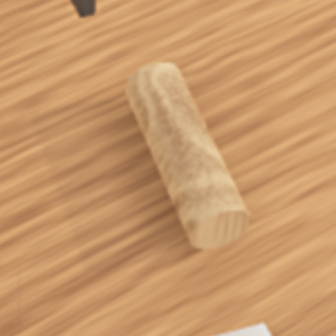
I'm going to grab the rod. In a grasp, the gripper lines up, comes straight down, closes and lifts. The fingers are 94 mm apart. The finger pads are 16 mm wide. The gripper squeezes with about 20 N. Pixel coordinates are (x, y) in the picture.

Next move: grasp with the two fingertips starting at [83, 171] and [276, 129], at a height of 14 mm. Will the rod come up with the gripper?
Yes.
